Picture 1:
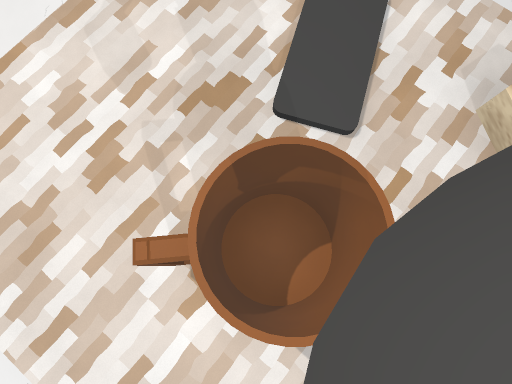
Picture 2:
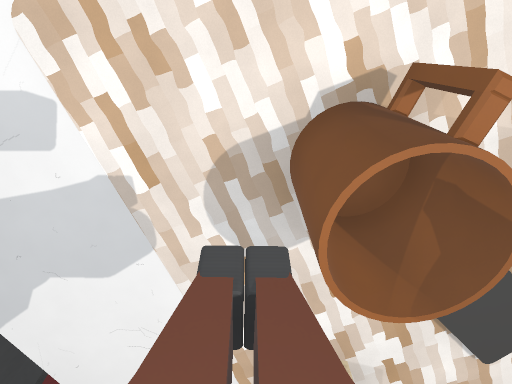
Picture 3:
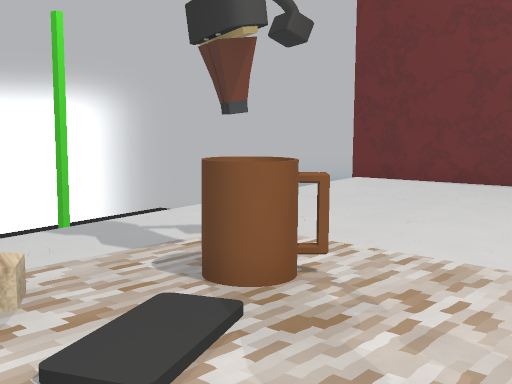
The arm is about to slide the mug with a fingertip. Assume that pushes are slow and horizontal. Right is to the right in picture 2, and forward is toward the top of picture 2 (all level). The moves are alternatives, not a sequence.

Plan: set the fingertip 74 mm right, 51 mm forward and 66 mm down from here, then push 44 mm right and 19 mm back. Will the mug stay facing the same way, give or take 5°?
No.

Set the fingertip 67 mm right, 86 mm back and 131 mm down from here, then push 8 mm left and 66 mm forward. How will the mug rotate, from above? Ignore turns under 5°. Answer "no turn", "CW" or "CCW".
CW

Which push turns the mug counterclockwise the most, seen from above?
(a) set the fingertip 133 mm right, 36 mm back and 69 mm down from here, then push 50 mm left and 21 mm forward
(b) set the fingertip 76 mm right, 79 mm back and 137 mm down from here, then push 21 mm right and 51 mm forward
(b)
